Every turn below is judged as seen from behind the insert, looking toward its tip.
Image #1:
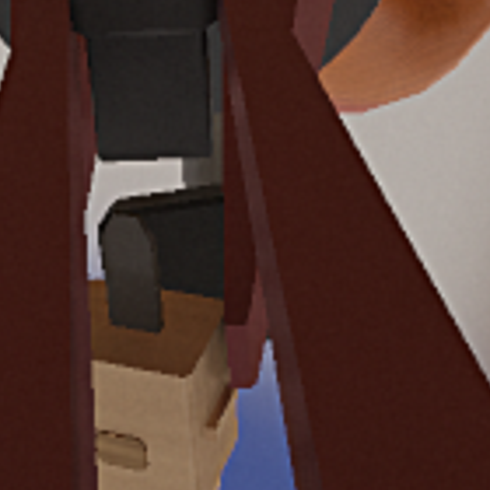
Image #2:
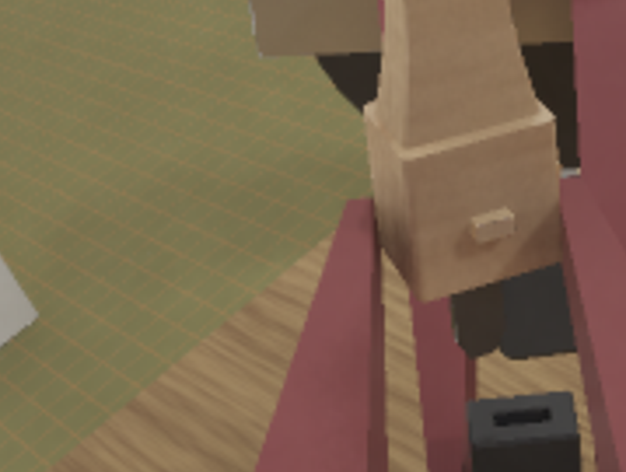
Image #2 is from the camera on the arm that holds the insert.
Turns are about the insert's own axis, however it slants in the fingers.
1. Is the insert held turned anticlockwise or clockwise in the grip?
anticlockwise
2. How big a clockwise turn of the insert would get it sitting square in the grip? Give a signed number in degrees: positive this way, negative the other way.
18.6
